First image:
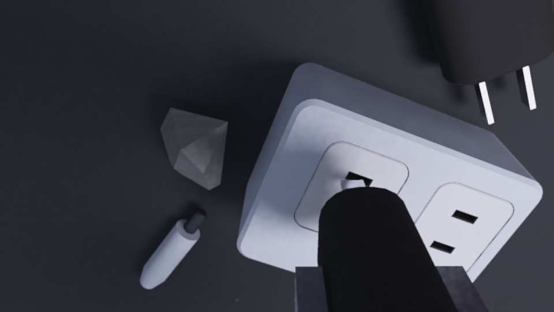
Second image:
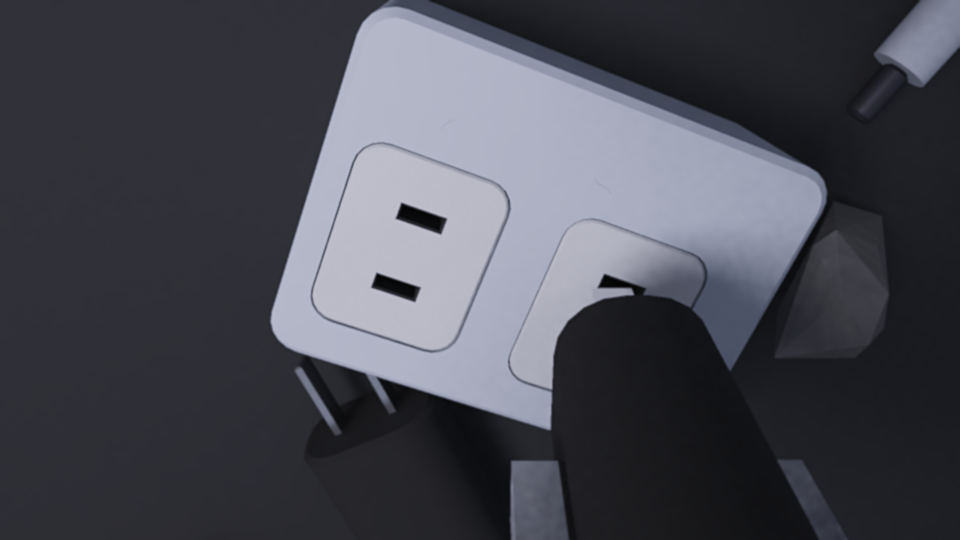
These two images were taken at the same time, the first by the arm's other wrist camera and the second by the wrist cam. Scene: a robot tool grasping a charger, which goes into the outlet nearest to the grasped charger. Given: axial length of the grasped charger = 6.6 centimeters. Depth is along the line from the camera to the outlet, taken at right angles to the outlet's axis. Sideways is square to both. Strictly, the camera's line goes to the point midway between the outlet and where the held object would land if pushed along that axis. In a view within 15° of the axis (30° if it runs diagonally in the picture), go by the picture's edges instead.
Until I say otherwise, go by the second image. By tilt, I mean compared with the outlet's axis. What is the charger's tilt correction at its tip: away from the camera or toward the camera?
The tip needs 2° away from the camera.

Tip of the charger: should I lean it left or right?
Left.

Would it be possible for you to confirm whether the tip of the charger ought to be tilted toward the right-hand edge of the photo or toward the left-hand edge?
It ought to be tilted toward the left-hand edge.

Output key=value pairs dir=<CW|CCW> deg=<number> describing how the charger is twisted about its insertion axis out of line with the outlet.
dir=CCW deg=21

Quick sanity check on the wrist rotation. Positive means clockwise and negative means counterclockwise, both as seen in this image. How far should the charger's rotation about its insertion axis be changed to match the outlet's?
21°

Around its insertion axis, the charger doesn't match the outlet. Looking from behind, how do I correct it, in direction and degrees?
Clockwise by 21°
